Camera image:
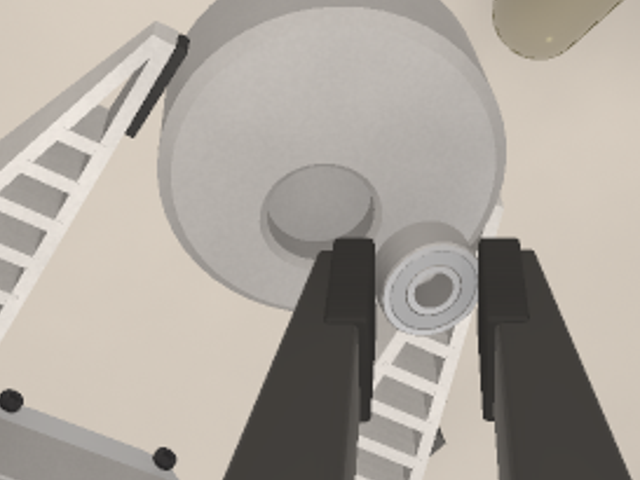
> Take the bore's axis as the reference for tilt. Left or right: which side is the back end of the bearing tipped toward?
Right
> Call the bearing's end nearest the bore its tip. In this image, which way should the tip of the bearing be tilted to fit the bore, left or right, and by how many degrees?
Right, 9.8 degrees
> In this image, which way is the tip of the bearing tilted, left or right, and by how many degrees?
Left, 9.8 degrees
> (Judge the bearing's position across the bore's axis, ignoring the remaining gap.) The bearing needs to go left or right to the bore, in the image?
Left
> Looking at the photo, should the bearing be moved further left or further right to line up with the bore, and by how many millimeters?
Further left, 13.8 mm
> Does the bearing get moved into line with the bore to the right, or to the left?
left
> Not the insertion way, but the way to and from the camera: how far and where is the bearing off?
5.5 mm too far from the camera
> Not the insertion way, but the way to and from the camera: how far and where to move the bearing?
5.5 mm closer to the camera
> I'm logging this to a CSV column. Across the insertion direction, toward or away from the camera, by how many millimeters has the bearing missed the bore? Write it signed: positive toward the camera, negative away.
-5.5
